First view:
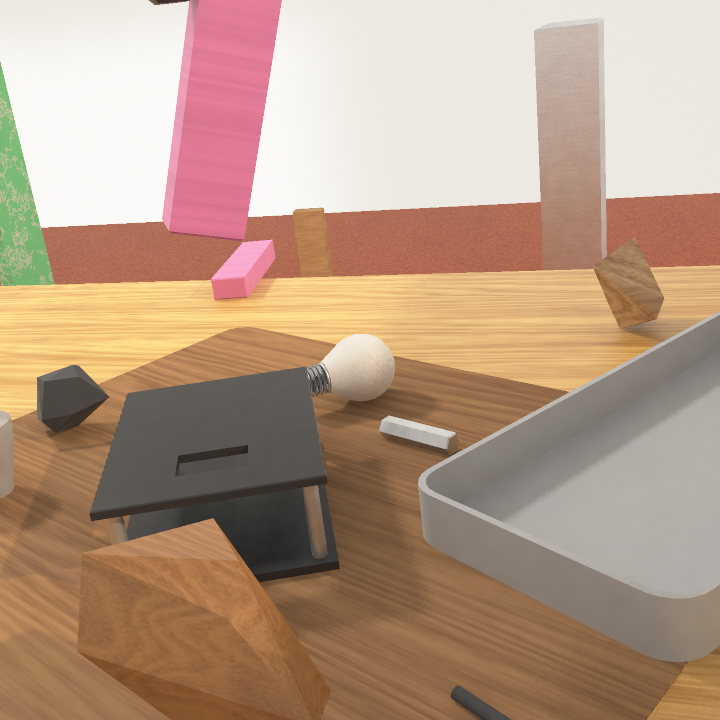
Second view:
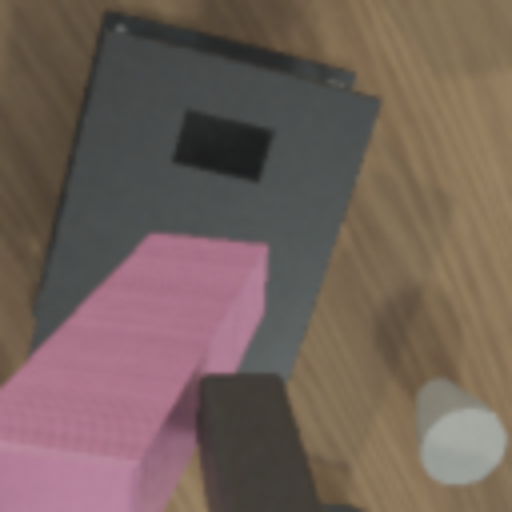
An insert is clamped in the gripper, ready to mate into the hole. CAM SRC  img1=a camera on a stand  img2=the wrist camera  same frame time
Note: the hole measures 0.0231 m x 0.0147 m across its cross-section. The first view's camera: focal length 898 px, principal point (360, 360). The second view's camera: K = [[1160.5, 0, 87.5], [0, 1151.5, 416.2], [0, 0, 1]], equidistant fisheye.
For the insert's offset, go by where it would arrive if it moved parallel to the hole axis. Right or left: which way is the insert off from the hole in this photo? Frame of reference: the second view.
It's off to the left.

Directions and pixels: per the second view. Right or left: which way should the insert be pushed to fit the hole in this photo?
It should be pushed to the right.

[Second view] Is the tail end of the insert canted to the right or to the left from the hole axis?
Left

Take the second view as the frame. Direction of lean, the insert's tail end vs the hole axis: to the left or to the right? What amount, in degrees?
Left, 14°

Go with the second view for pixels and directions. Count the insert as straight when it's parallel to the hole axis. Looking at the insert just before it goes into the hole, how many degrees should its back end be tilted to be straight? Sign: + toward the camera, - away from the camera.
-10°

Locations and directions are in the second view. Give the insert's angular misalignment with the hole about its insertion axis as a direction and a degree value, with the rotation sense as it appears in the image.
anticlockwise 13 deg

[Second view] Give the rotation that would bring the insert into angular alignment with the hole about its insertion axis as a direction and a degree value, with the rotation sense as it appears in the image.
clockwise 13 deg

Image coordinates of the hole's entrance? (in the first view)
(212, 460)

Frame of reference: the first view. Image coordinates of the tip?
(202, 231)

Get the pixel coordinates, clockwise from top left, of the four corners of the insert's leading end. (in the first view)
(164, 222), (231, 230), (240, 241), (170, 233)

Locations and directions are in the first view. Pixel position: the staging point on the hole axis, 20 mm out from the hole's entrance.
(201, 403)

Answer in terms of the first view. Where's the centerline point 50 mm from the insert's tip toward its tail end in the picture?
(226, 60)

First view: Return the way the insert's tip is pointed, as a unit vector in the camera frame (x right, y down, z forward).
[-0.20, 0.92, 0.33]

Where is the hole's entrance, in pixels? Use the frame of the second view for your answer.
(223, 146)

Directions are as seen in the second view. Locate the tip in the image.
(208, 272)

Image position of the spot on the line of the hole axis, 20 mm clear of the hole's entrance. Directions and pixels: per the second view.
(232, 169)

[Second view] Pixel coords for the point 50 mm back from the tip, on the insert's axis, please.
(143, 363)

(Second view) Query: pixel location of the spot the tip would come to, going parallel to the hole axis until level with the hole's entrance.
(180, 164)

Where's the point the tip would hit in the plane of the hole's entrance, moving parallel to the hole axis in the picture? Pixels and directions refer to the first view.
(240, 446)

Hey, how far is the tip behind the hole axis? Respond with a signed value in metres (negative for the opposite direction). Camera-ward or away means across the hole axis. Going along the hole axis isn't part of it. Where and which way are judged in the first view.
+0.0062
